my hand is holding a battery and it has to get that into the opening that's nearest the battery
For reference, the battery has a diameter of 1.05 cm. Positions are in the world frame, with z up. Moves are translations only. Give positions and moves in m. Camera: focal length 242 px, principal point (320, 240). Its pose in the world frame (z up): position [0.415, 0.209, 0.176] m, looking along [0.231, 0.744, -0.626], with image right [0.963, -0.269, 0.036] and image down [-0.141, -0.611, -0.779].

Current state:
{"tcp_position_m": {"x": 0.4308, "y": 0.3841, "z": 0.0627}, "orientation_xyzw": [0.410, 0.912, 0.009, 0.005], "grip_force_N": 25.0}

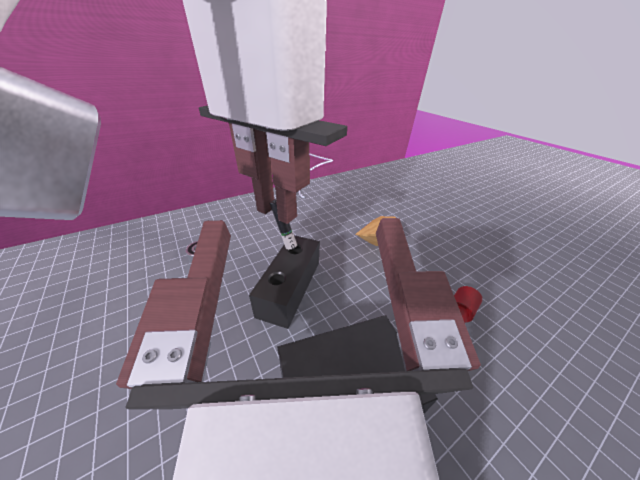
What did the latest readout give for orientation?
[0.410, 0.912, 0.009, 0.005]
